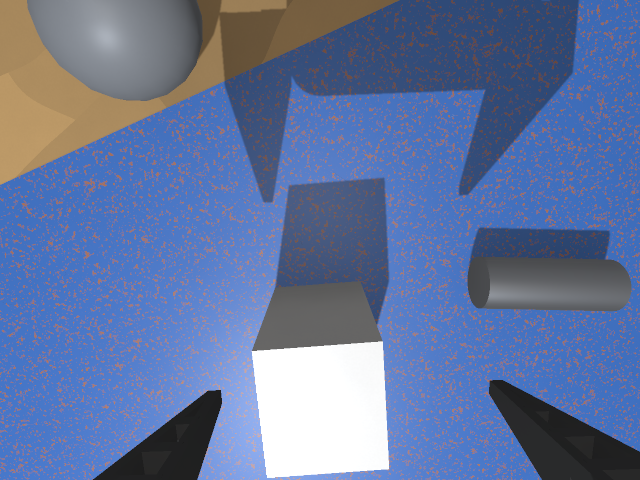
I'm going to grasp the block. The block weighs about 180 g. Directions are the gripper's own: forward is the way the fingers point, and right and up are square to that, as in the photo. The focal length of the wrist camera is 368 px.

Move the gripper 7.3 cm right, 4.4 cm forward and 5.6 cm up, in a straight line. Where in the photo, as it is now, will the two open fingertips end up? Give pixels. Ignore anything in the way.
(402, 216) and (615, 208)

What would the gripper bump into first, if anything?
The block
